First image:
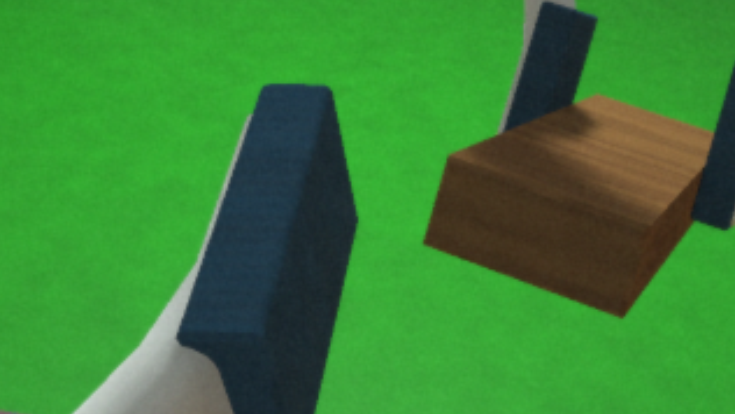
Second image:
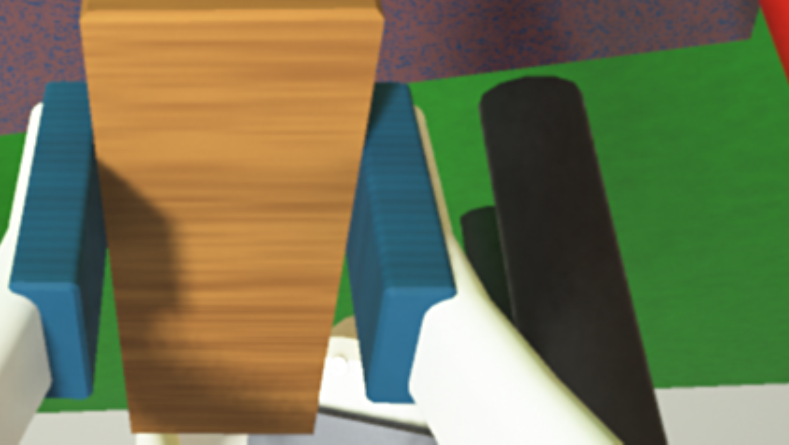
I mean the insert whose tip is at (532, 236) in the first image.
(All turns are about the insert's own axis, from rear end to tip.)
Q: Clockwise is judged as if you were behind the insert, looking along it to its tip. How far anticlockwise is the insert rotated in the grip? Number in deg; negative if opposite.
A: +1
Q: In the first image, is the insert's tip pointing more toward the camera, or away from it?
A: Toward
